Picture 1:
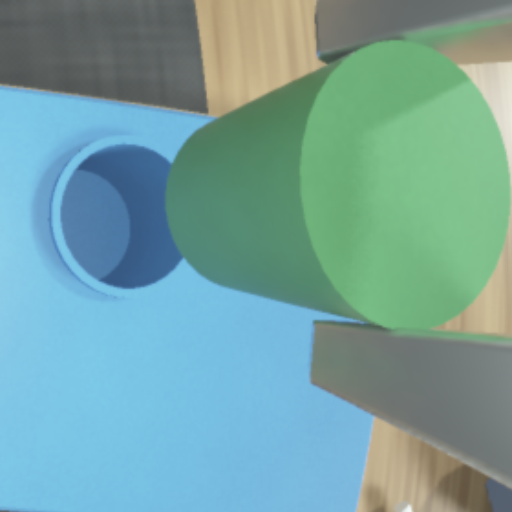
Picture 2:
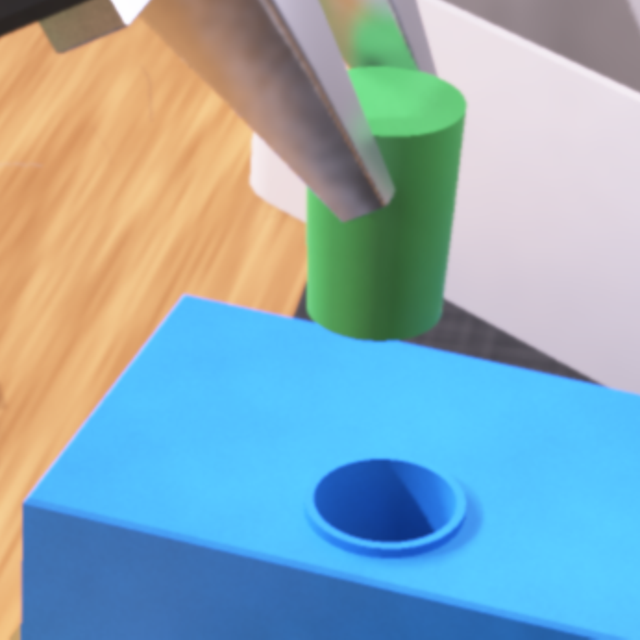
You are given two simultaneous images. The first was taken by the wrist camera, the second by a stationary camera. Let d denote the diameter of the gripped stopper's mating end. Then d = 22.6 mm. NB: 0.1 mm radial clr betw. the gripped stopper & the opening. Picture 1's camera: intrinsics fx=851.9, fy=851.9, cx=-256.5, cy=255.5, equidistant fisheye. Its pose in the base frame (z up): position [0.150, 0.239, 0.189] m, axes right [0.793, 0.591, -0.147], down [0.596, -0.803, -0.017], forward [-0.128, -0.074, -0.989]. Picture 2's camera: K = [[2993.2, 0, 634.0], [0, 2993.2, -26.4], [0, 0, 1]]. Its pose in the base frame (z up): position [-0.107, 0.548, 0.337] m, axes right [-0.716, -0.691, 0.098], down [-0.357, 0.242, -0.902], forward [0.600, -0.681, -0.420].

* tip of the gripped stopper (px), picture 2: (374, 307)
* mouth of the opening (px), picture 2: (385, 499)
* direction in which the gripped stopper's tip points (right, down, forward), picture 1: [0.13, -0.02, 0.99]
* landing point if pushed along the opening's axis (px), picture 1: (152, 219)
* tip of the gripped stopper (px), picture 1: (242, 202)
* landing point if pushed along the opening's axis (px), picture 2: (361, 494)

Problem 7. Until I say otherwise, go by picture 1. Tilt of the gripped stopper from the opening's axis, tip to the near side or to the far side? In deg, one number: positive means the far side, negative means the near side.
0
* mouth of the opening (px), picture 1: (128, 215)
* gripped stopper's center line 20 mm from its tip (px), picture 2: (381, 193)
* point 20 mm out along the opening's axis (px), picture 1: (171, 206)
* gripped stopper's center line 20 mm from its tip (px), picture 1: (325, 193)
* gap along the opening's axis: 3.48 cm

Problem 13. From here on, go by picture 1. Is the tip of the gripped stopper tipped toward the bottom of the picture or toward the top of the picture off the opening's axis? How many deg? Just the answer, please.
2° up

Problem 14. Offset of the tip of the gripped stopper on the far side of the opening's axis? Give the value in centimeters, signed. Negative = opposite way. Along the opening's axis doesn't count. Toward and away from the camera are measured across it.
0.39
